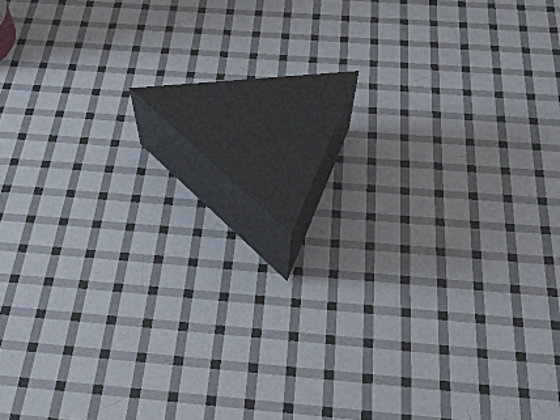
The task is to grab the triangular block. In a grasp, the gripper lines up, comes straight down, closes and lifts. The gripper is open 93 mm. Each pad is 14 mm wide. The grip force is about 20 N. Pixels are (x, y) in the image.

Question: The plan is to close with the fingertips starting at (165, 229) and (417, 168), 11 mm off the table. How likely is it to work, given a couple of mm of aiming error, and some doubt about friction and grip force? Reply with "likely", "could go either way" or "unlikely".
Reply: could go either way
